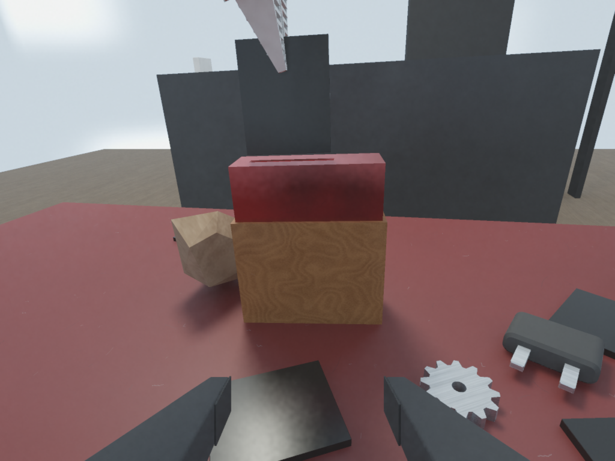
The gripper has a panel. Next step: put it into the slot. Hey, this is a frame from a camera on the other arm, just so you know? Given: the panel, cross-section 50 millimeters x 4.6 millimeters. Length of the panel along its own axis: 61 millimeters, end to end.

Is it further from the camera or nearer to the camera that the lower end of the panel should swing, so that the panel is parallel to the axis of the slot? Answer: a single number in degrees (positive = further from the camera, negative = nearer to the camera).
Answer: 1.0
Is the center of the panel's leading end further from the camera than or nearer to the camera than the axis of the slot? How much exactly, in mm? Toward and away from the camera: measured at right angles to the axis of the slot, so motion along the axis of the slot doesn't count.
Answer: Can't tell exactly from this view: somewhere between 14.0 mm nearer and 1.0 mm nearer. A closer look or another angle would help.
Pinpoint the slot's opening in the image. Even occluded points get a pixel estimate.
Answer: (291, 160)
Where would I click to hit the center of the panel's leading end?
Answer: (289, 153)
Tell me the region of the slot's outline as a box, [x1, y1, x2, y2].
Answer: [250, 158, 333, 162]
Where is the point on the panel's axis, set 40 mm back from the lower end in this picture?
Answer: (284, 80)
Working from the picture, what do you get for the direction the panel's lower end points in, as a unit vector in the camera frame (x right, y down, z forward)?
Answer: [0.05, 0.93, 0.37]
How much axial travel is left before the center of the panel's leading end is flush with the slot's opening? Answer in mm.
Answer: 4.7 mm
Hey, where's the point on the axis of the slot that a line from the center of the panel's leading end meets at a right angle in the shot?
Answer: (291, 152)
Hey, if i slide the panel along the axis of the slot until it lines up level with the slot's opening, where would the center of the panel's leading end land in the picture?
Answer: (289, 161)
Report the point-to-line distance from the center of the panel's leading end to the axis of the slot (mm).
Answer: 2.8 mm
